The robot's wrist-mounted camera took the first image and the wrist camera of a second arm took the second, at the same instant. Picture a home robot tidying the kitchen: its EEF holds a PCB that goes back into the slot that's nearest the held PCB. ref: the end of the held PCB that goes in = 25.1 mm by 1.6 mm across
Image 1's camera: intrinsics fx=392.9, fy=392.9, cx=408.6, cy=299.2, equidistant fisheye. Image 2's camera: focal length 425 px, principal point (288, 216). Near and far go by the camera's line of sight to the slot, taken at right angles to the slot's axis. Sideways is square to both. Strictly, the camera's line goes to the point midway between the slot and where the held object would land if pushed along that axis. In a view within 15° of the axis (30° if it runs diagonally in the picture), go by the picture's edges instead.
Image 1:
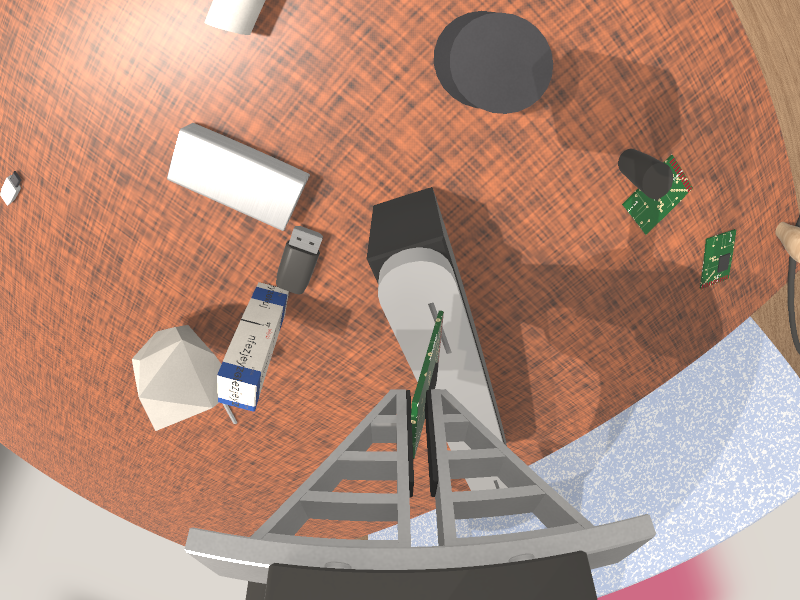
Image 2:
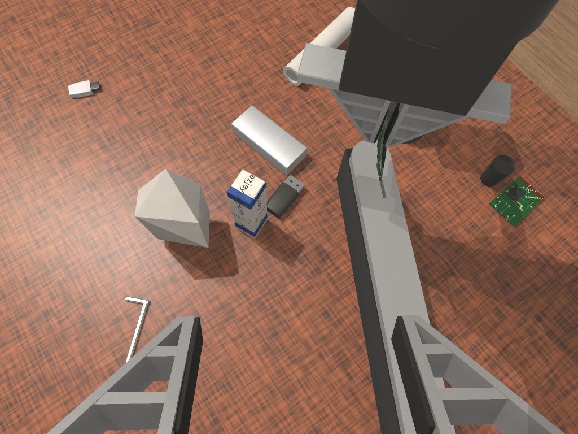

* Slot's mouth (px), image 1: (440, 329)
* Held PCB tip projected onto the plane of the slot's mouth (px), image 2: (378, 172)
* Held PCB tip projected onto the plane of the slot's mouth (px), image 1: (435, 318)
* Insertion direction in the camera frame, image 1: [-0.03, -0.60, 0.80]
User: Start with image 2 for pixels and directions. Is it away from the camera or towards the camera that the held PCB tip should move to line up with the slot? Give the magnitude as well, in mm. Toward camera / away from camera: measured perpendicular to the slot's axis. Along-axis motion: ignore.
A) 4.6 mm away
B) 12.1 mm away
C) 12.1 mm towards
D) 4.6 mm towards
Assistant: D
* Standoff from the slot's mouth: 11.7 mm
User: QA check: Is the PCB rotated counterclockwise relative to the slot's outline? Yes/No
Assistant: No
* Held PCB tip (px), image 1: (438, 341)
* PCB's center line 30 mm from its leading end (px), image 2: (382, 134)
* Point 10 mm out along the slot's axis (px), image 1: (443, 349)
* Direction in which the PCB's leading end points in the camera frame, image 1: [0.23, -0.56, 0.80]
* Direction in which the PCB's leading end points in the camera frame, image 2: [0.21, 0.43, 0.88]
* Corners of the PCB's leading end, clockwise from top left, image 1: (438, 309), (444, 310), (438, 368), (433, 367)
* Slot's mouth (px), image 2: (380, 180)
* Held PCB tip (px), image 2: (383, 163)
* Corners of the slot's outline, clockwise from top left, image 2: (375, 162), (378, 162), (386, 197), (383, 198)
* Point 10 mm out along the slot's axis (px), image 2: (384, 172)
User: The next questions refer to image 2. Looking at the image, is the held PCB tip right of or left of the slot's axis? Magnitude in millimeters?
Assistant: Left, 3.5 mm
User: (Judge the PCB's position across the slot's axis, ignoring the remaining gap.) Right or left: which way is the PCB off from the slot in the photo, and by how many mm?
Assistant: Left, 3.5 mm
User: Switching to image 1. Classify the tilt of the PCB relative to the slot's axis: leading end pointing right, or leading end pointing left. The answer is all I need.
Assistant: Right
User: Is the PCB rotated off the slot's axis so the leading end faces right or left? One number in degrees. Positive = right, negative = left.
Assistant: 14
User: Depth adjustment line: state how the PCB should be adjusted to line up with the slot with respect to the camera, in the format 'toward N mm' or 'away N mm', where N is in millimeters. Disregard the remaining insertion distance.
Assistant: away 5.6 mm
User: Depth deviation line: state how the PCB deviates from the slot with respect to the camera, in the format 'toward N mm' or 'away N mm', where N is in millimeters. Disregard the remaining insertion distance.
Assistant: toward 5.6 mm
